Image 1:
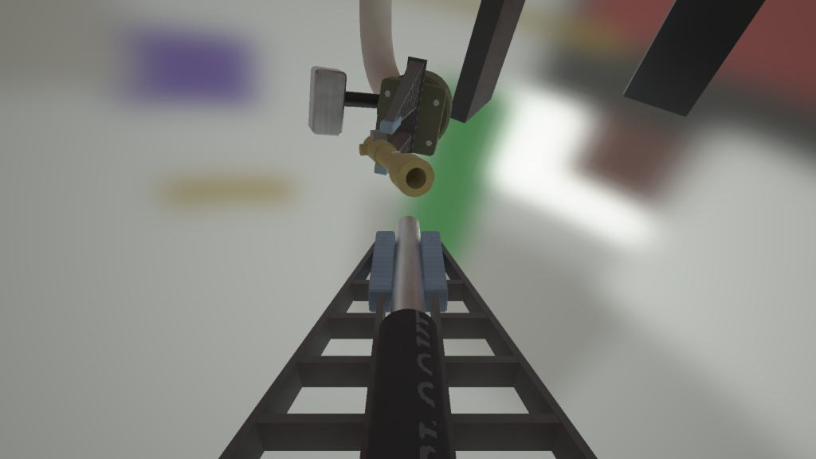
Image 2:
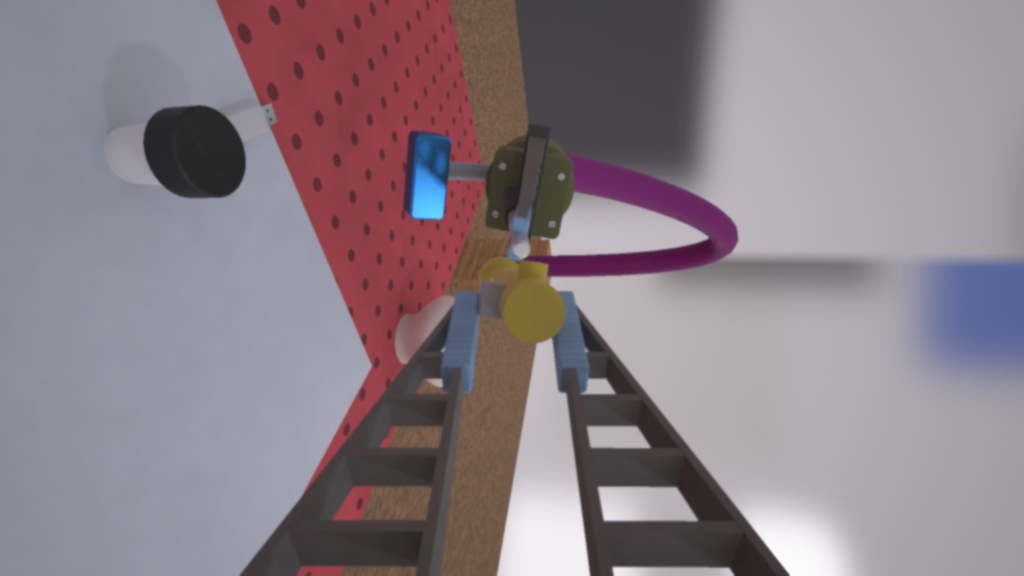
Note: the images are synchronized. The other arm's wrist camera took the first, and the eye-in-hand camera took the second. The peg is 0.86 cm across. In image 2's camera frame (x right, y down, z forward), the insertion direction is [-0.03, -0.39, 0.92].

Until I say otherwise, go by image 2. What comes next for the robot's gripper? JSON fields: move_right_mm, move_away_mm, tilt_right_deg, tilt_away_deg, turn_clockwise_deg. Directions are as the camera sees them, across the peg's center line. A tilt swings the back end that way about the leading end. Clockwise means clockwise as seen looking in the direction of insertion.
{"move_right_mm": 10.2, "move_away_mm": -1.1, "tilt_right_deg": -6, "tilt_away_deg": 16, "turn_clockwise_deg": 0}

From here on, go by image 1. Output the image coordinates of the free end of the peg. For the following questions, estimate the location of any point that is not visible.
(407, 225)

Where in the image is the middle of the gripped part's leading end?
(416, 178)

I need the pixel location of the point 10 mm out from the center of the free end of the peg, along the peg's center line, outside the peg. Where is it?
(407, 215)

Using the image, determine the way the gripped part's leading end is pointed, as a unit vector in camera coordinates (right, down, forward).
[0.29, 0.35, -0.89]

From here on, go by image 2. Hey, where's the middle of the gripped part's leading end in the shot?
(499, 277)

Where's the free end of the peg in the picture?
(521, 250)

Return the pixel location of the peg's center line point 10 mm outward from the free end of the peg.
(522, 257)

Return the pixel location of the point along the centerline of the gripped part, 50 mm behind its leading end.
(514, 292)

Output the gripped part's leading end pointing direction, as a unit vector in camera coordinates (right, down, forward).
[-0.11, -0.11, 0.99]

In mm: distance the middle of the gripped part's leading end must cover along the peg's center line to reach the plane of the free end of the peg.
29 mm

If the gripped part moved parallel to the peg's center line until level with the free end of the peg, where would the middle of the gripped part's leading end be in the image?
(499, 254)

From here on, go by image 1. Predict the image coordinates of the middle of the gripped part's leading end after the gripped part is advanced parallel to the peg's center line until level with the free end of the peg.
(417, 201)

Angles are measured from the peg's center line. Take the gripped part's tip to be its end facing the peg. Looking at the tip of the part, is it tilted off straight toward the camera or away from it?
Toward
